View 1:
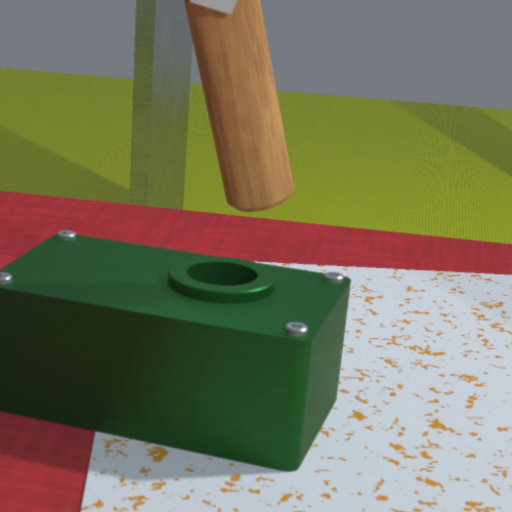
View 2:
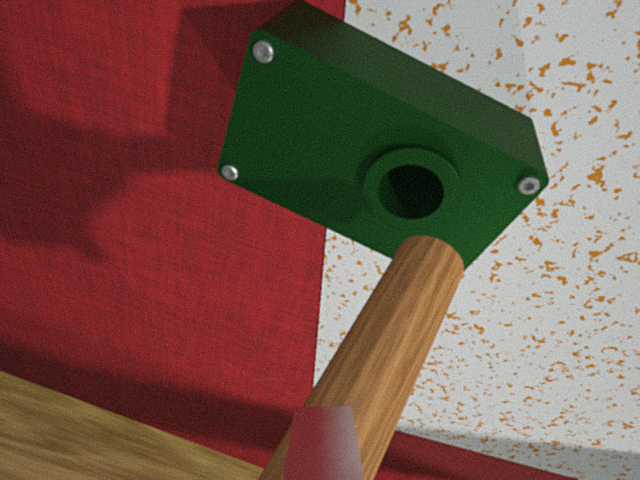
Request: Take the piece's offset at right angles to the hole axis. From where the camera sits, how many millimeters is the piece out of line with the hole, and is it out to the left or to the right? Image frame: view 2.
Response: 9.5 mm, to the right

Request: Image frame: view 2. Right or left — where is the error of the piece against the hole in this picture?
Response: Right

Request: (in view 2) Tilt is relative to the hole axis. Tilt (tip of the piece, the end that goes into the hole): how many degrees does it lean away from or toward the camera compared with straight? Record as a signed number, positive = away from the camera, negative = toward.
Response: -4°

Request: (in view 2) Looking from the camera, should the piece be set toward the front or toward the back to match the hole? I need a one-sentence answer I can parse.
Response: It should be set toward the front.

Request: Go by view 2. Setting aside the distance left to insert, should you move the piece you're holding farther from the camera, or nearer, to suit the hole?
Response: Nearer

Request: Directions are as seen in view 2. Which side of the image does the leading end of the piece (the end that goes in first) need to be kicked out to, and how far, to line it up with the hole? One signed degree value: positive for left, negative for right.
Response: 16°

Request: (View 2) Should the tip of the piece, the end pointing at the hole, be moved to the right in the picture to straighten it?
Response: No
